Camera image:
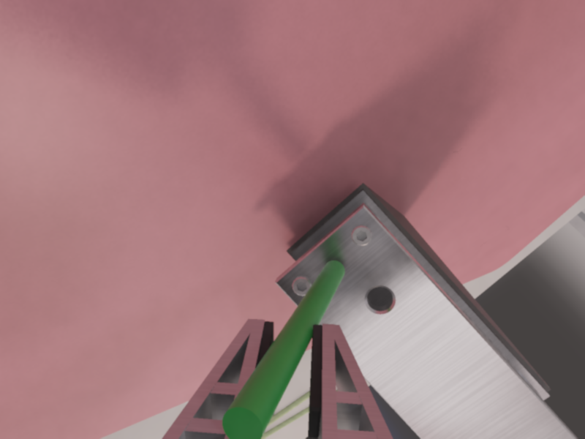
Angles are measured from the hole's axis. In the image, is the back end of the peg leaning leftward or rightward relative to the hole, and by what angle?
Leftward, 7°

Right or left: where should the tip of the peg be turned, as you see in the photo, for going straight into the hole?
left

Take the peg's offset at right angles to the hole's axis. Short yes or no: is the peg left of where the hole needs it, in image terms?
Yes

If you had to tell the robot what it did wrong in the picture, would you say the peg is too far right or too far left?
I'd say it's too far left.

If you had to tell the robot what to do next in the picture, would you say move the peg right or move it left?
I'd say move it right.

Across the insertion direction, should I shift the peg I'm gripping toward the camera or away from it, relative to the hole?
I should shift it away from the camera.

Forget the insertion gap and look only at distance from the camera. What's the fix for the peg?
Move it away from the camera.

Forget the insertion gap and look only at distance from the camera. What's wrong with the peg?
Too close to the camera.
